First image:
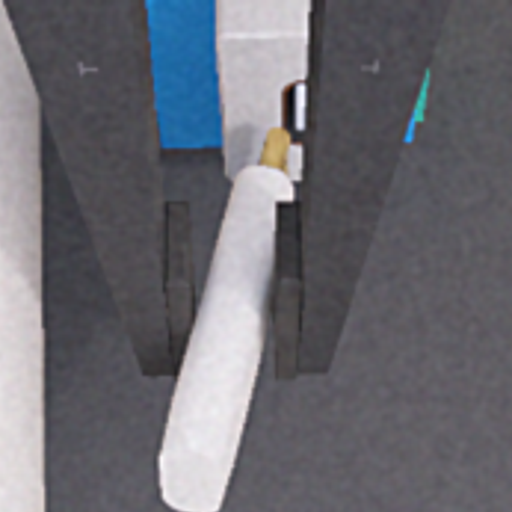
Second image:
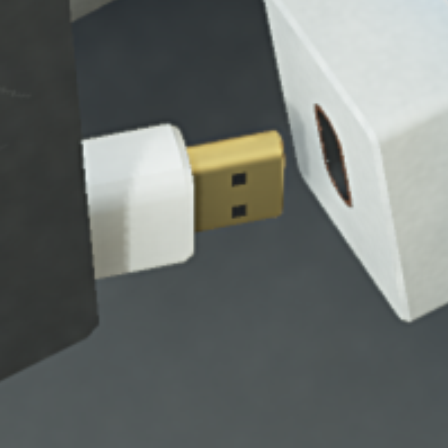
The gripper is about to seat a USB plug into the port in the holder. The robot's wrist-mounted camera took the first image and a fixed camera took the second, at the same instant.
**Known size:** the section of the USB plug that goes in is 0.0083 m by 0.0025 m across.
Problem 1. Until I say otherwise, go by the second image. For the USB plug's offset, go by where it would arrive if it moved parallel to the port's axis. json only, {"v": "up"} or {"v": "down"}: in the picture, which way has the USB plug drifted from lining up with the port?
{"v": "up"}
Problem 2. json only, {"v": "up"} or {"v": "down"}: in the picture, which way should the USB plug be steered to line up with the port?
{"v": "down"}
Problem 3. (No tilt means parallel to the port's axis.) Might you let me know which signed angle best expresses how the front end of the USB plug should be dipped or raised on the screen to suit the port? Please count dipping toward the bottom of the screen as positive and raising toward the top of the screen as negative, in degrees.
-15°
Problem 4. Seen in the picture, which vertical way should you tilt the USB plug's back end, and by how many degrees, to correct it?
Down, 15°
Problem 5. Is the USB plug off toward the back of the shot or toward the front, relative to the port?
Toward the back
